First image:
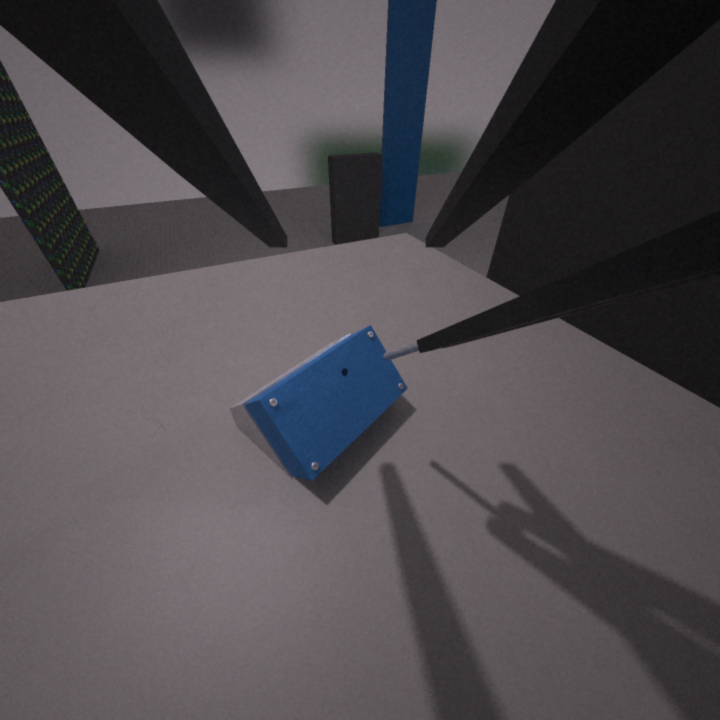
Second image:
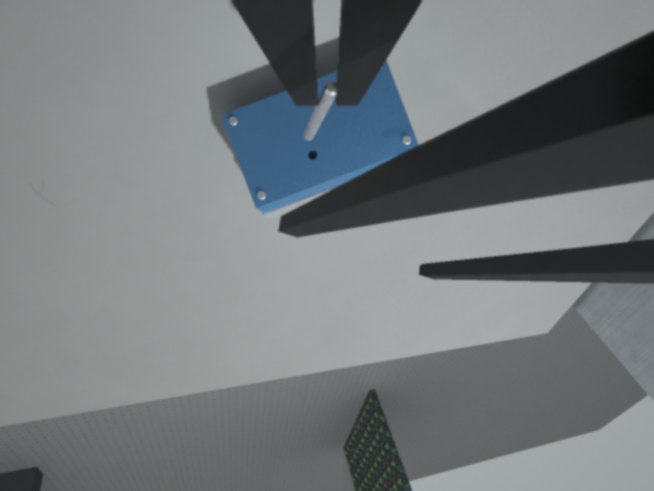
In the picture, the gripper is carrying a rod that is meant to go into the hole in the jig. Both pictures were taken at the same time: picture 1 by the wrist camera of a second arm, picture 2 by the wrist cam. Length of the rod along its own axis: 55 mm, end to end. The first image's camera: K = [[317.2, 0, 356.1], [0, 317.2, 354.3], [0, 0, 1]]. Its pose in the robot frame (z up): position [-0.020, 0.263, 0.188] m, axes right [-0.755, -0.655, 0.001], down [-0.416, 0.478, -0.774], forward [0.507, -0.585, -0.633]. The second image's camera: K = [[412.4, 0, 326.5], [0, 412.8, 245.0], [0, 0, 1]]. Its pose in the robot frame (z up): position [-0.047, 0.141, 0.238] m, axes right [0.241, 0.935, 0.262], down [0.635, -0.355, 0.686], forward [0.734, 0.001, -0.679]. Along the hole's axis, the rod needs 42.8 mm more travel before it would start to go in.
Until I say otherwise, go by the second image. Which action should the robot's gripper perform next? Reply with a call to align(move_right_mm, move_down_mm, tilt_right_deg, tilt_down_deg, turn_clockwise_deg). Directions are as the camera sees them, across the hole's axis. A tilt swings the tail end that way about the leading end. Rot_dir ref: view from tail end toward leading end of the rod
align(0.3, -1.1, -10, 1, 0)
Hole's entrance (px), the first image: (345, 372)
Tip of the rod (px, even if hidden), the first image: (386, 356)
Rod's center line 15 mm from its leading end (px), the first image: (401, 351)
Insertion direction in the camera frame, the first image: [-0.56, 0.22, 0.80]
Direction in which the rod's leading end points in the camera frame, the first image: [-0.41, 0.17, 0.90]
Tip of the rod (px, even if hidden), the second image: (308, 135)
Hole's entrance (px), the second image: (312, 154)
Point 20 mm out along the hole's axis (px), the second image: (311, 145)
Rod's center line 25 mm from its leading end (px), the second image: (317, 117)
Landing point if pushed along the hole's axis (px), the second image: (312, 156)
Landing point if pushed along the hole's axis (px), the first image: (345, 370)
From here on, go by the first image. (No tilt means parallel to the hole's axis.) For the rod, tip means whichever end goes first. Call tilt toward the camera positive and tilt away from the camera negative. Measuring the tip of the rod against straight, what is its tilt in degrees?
-10°
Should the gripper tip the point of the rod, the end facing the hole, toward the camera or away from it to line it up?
Toward the camera
